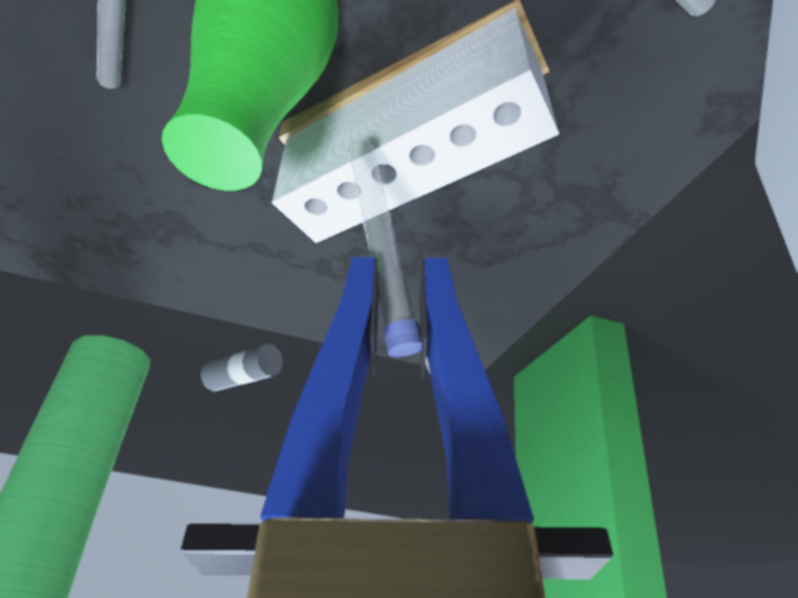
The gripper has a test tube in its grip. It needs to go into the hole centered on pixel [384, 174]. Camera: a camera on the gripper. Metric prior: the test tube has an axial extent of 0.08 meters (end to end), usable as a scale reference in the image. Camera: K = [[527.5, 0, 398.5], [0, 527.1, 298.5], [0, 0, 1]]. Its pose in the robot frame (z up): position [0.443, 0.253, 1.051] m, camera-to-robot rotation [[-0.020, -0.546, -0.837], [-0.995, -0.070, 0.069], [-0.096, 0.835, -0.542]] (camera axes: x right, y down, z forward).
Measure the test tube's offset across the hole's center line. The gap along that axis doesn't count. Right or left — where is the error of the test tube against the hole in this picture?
Left

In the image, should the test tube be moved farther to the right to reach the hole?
Yes

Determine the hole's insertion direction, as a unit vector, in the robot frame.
[-0.05, 0.09, -1.00]

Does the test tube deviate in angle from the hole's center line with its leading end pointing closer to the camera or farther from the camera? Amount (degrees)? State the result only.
closer, 10°

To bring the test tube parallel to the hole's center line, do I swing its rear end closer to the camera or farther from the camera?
closer

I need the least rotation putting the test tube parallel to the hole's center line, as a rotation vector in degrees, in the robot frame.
[-12, 11, 2]

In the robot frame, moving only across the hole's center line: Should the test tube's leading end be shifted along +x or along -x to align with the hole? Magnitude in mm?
-x, 17.0 mm

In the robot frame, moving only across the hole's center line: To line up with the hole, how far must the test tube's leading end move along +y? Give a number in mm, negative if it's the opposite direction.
-7.9

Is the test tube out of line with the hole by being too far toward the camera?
Yes

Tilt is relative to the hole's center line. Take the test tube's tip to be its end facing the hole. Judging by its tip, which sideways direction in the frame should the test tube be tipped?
Right

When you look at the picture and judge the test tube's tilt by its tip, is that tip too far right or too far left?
The tip is too far left.

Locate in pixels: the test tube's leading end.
[360, 147]

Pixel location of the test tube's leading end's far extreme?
[359, 155]

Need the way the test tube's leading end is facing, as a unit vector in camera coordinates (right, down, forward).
[-0.20, -0.89, 0.42]

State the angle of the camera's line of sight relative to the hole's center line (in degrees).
41°

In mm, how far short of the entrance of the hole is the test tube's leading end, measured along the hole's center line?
5.1 mm

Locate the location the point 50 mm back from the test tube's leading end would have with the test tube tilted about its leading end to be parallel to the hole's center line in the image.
[351, 251]

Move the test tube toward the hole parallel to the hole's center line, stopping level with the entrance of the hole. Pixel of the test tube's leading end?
[361, 138]

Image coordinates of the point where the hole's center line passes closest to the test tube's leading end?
[383, 183]
